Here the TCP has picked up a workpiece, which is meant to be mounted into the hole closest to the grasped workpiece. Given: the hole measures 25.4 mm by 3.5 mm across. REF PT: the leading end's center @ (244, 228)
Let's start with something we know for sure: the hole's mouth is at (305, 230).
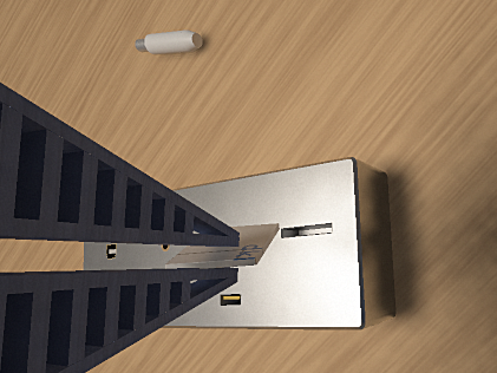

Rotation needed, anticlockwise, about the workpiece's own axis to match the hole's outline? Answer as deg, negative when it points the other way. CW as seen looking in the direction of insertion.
4

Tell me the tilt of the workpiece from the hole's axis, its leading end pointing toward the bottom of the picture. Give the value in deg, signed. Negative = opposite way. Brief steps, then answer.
Leading end at (244, 228)
30 mm back along its center line: (213, 262)
If it were straight, that would be at (167, 221)
The difference has a component of 35.6 px toward the bottom of the picture
At about 3.7 px/mm, that's 35.6 / 3.7 = 9.6 mm
Its tail end leans asin(9.6 / 30) = 19° that way, so its leading end points toward the top of the picture
Final answer: -19

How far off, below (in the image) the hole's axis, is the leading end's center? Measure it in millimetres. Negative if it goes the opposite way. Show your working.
Leading end at (244, 228), hole at (305, 230)
Gap along the axis ≈ 42.5 mm
Pushed straight in, it lands at (312, 235)
Its miss has a component of 3.6 px toward the bottom of the picture
Scale that way ≈ 2.31 px/mm
Offset = 3.6 / 2.31 = 1.6 mm
Final answer: 1.6

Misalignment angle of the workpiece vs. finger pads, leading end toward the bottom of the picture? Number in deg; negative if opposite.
-21

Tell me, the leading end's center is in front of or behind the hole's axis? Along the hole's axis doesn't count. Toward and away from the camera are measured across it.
In front

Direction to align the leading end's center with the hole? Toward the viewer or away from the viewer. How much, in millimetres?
3.7 mm away

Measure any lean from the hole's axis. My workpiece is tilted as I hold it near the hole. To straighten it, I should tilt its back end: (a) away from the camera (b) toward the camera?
a

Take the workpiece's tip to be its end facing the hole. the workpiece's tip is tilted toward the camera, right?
no

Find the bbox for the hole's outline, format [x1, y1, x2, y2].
[281, 223, 331, 237]

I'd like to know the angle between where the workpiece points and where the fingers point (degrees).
30
